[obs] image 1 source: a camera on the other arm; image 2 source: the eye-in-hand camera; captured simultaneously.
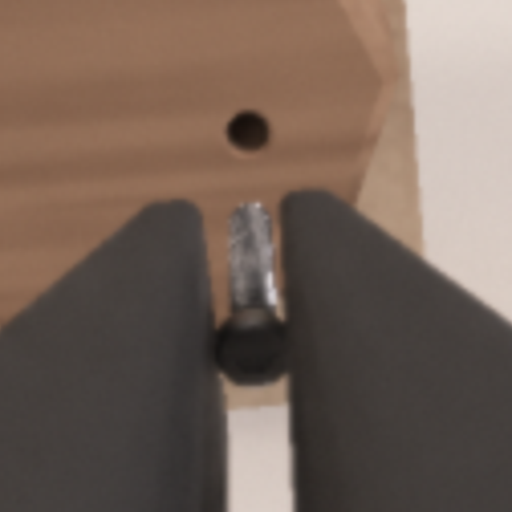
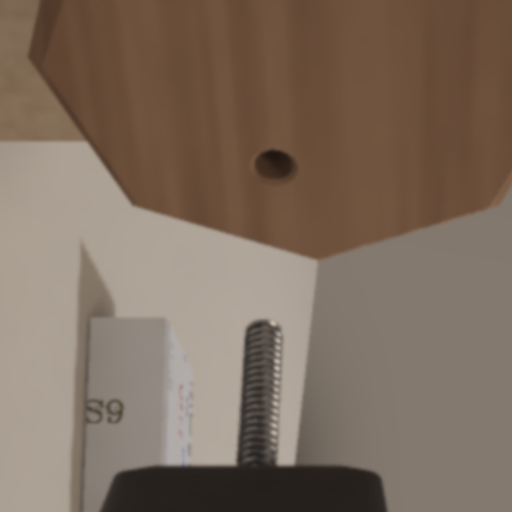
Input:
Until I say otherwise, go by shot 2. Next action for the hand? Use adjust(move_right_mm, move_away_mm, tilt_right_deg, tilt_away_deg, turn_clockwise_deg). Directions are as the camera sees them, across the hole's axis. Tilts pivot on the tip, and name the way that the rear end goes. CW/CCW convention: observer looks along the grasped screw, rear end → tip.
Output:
adjust(-0.1, -0.1, 0, 0, 0)
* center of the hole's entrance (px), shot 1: (247, 133)
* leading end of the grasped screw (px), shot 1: (250, 222)
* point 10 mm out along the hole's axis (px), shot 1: (248, 180)
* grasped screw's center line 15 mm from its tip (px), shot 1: (252, 306)
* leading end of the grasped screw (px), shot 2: (264, 331)
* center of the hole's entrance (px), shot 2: (273, 167)
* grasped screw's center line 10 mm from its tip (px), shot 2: (258, 433)
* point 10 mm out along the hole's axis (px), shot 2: (268, 252)
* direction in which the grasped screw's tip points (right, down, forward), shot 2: [-0.01, -0.75, 0.66]
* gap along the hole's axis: 18.5 mm
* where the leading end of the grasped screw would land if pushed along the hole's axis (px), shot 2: (274, 168)
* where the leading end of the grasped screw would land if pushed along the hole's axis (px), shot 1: (248, 132)
